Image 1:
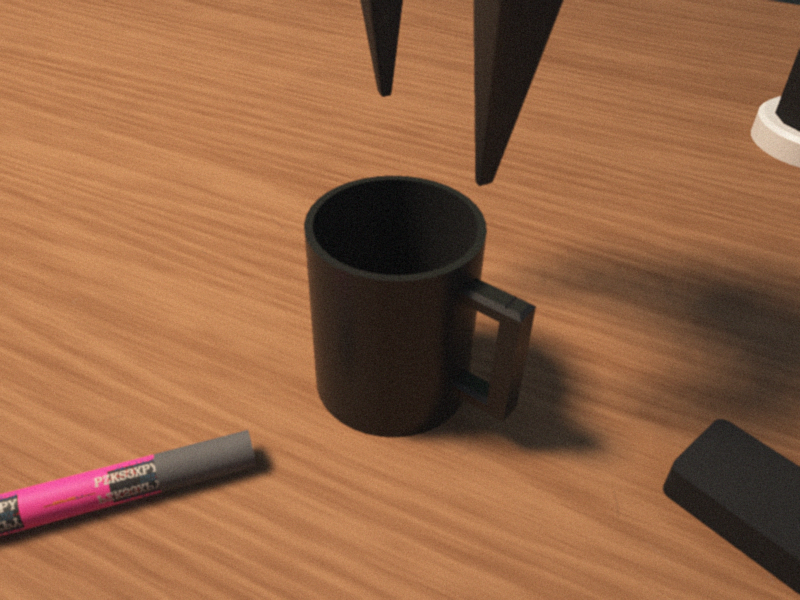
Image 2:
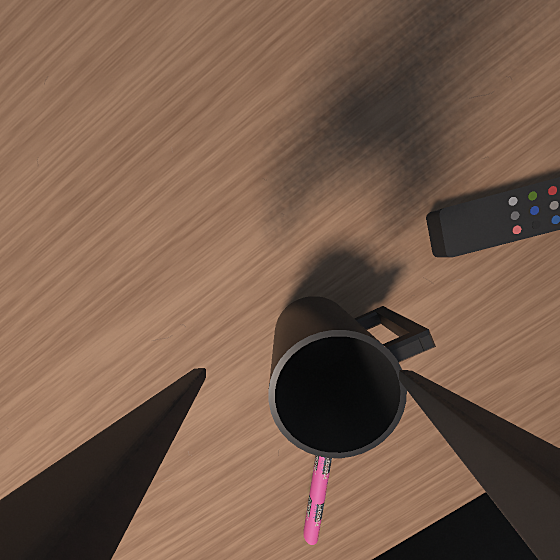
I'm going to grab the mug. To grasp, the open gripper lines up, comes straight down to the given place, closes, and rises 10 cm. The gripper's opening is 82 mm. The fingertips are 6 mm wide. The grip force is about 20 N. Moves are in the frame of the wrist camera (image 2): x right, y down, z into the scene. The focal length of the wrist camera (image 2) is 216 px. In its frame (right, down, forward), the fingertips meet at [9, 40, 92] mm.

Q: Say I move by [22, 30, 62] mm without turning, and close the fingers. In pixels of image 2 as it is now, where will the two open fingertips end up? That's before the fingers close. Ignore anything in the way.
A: [266, 378] and [382, 379]

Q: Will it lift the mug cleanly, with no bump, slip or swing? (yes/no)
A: yes
